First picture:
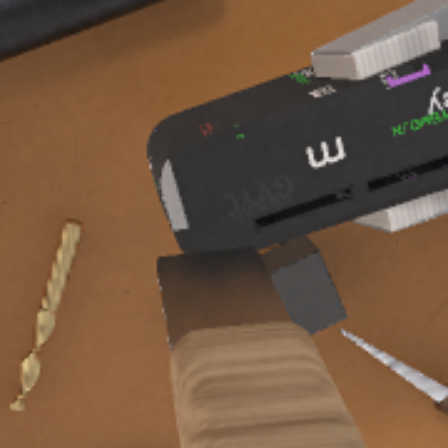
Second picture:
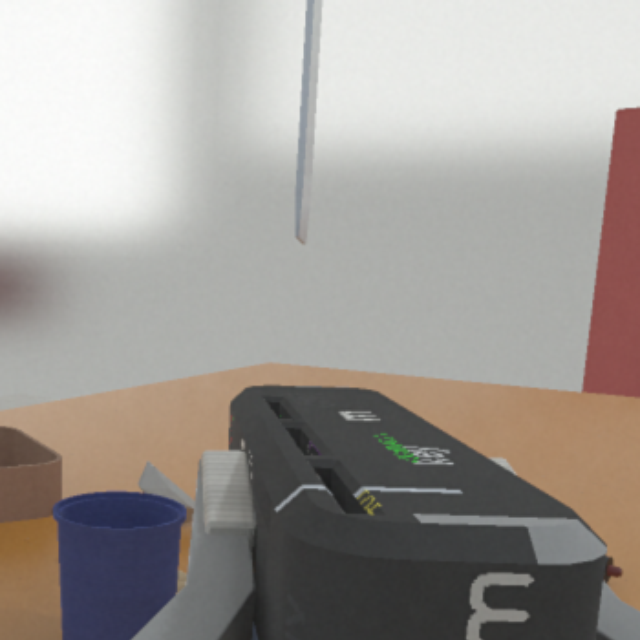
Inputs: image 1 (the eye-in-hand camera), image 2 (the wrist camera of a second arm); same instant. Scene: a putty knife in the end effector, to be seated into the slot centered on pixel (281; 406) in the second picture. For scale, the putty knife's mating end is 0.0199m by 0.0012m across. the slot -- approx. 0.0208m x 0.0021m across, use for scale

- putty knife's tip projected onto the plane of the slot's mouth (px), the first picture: (190, 223)
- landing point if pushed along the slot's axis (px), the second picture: (293, 386)

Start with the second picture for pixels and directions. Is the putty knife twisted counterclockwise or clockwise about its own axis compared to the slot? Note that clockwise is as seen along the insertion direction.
clockwise
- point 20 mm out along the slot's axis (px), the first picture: (324, 231)
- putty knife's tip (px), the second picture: (300, 240)
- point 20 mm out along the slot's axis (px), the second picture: (287, 273)

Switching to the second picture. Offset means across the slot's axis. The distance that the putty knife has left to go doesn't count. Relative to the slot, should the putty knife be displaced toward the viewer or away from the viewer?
Toward the viewer

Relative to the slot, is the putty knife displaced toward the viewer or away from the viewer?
Away from the viewer
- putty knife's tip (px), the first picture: (204, 253)
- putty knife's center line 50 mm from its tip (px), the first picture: (229, 331)

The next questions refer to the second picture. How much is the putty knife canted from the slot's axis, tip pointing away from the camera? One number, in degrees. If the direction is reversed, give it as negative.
-2.3

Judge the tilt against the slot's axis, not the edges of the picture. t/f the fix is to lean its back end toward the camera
true
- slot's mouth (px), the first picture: (305, 209)

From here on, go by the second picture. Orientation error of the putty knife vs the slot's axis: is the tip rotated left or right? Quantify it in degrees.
left, 0.3°

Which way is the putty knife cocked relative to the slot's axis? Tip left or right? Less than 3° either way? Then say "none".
none
